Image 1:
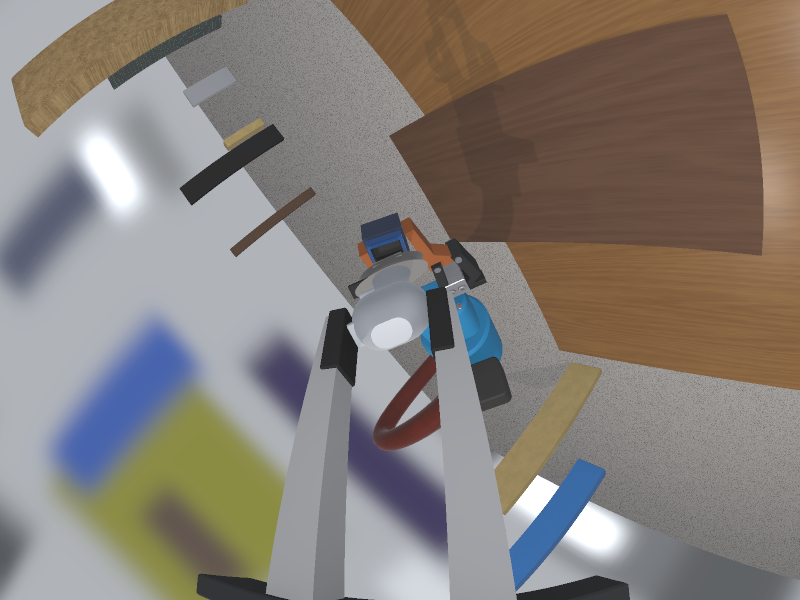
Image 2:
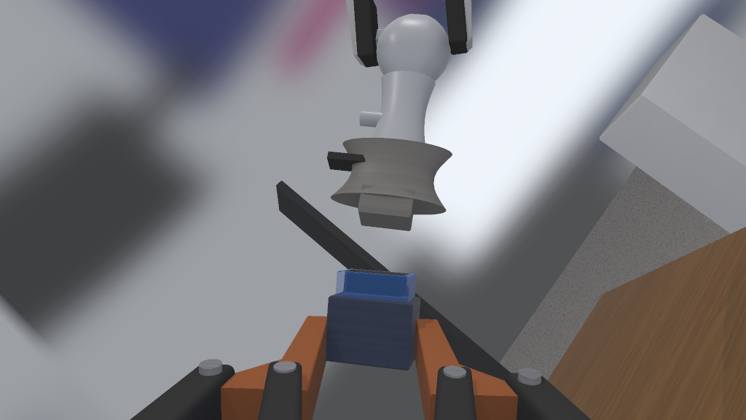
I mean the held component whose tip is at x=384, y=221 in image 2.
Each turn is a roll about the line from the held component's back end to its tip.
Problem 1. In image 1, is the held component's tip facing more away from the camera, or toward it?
Away
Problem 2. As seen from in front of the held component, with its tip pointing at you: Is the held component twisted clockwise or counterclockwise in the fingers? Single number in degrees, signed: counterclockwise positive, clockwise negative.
-9
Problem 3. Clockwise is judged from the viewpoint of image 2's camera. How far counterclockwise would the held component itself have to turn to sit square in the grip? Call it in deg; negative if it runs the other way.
+9
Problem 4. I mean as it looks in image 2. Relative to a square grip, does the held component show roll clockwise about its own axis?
Yes
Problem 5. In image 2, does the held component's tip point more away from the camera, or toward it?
Toward
